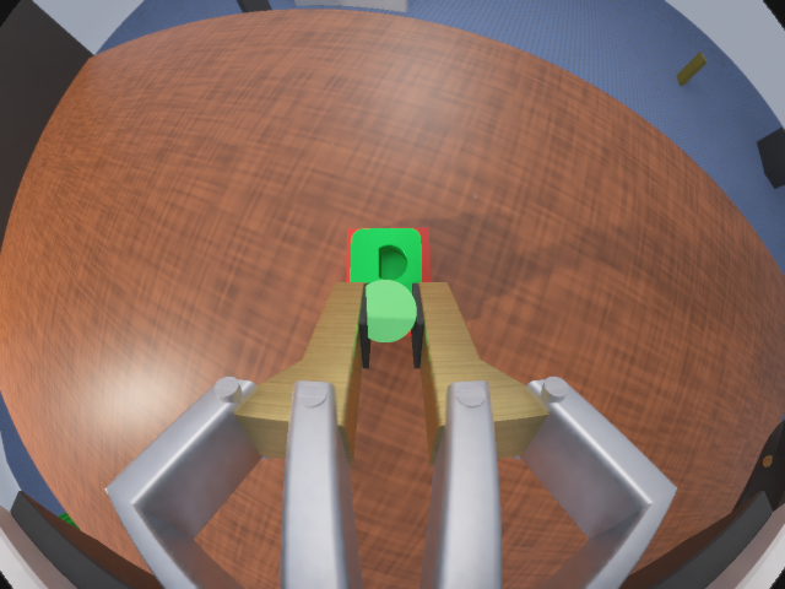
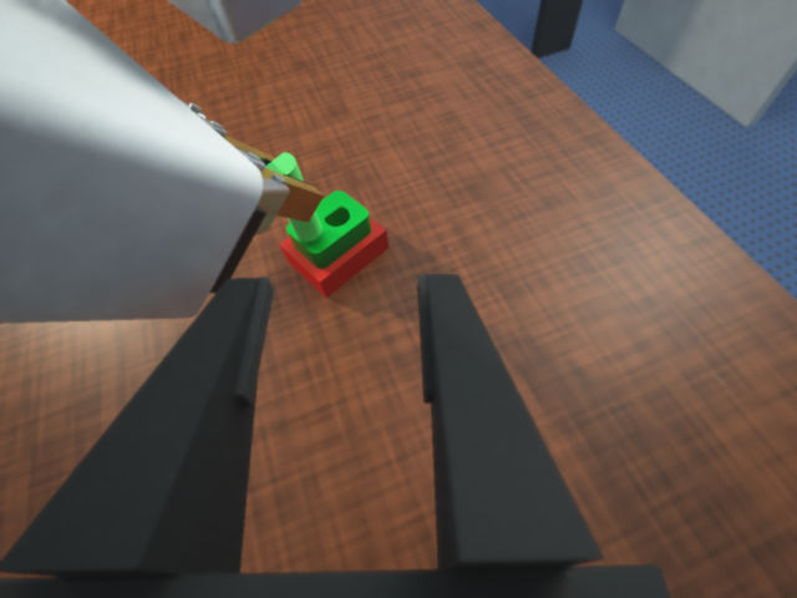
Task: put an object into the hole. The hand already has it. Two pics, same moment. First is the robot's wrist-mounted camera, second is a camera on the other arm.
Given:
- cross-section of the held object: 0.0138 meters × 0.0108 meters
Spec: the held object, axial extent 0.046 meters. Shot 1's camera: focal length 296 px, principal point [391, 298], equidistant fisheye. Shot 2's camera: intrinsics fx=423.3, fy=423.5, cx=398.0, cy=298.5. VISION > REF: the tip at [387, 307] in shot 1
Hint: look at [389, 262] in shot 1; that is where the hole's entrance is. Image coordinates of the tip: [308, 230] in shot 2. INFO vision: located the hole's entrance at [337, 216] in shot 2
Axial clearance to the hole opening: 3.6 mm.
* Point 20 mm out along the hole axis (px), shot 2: [329, 188]
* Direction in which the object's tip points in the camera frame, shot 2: [0.08, 0.45, 0.89]

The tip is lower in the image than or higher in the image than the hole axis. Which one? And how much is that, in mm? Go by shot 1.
18 mm lower

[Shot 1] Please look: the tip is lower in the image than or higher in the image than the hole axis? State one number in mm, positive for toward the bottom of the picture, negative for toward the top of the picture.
18
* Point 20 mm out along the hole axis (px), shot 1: [385, 250]
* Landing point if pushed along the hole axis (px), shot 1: [388, 307]
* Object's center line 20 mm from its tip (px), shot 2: [297, 205]

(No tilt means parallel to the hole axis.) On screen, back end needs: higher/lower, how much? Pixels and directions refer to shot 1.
Higher, 3°

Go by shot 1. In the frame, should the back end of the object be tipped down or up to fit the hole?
up
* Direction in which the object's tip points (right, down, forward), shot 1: [0.00, 0.01, 1.00]

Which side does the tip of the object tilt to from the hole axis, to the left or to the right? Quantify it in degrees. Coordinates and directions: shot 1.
3 deg left
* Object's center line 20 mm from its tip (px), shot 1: [386, 308]
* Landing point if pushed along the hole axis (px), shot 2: [310, 234]

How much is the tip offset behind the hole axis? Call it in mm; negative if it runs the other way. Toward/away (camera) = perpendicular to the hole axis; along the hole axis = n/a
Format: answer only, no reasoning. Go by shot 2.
-7
